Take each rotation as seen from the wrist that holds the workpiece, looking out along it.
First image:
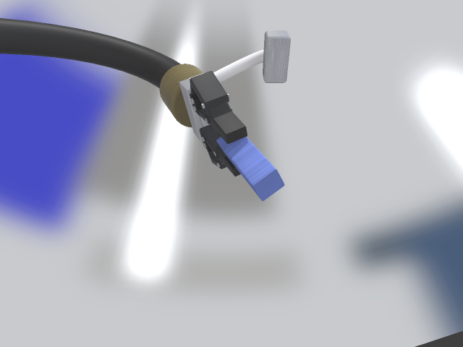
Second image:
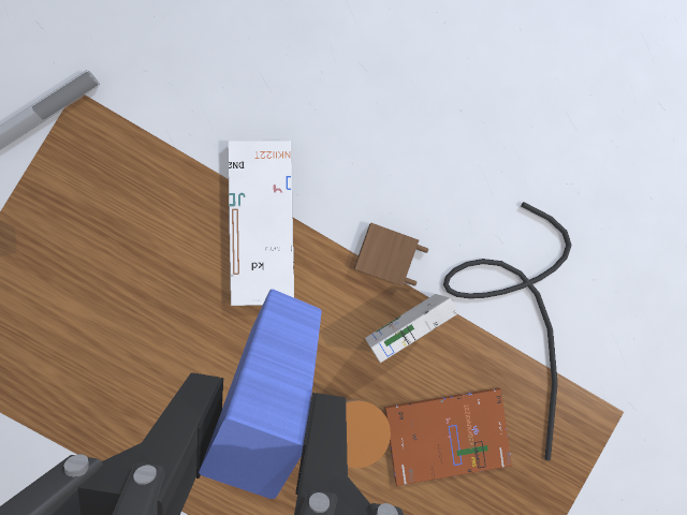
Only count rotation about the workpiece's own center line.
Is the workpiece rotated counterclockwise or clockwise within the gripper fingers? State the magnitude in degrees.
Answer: Clockwise, 17°
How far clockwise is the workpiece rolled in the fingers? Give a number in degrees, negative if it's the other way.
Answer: 17
